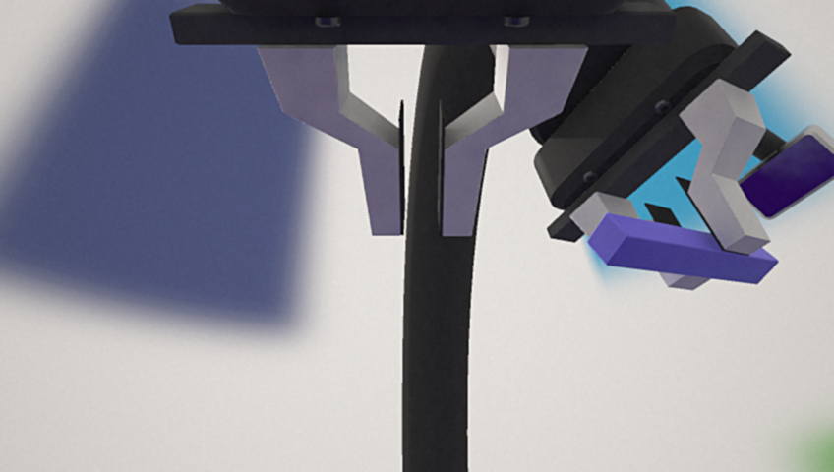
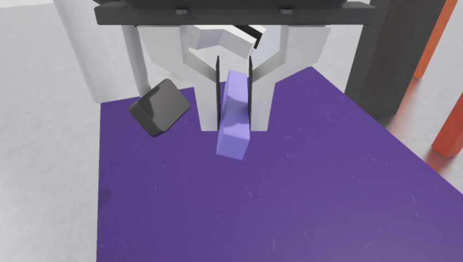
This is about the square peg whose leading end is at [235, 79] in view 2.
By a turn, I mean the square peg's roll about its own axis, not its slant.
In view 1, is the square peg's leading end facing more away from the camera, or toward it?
Toward
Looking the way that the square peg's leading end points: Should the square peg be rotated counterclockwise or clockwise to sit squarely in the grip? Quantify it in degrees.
15° counterclockwise
